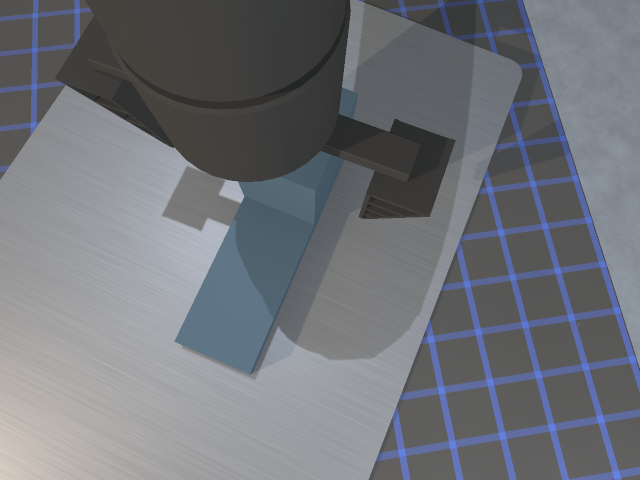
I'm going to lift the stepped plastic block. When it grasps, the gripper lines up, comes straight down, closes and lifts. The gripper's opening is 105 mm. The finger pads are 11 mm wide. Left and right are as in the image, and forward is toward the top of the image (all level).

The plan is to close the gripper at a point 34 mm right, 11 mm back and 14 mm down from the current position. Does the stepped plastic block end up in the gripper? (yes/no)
yes
